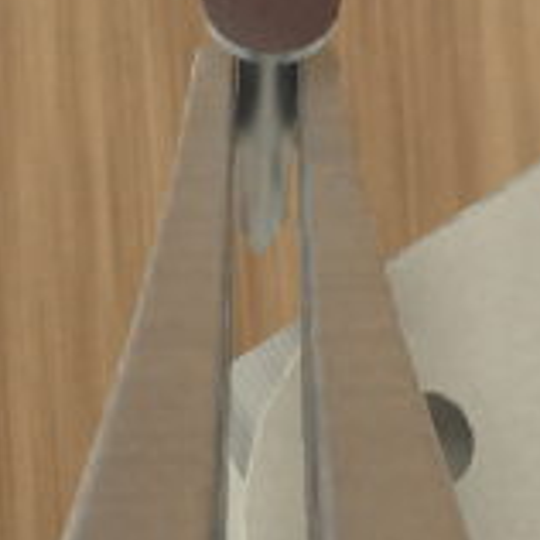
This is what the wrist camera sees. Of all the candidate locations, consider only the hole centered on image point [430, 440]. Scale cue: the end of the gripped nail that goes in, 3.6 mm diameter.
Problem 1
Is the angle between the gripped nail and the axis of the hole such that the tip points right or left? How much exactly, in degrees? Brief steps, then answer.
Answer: Tip at [259, 253]
20 mm back along its center line: [267, 86]
If it were straight, that would be at [254, 190]
The difference has a component of 12.5 px right
At about 16.7 px/mm, that's 12.5 / 16.7 = 0.7 mm
Its back end leans asin(0.7 / 20) = 2° that way, so its tip points left
=> Left, 2°

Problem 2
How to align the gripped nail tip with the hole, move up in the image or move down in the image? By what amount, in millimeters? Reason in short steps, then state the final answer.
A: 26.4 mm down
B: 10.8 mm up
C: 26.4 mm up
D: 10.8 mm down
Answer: Tip at [259, 253], hole at [430, 440]
Gap along the axis ≈ 10.7 mm
Pushed straight in, it lands at [261, 280]
Its miss has a component of 160.2 px up in the image
Scale that way ≈ 14.78 px/mm
Offset = 160.2 / 14.78 = 10.8 mm
=> D

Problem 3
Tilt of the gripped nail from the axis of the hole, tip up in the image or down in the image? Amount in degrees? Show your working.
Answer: Tip at [259, 253]
20 mm back along its center line: [267, 86]
If it were straight, that would be at [254, 190]
The difference has a component of 108.4 px up in the image
At about 16.85 px/mm, that's 108.4 / 16.85 = 6.4 mm
Its back end leans asin(6.4 / 20) = 19° that way, so its tip points down in the image
=> Down, 19°
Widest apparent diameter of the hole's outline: 100 px
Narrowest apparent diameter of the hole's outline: 90 px
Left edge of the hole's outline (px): [384, 440]
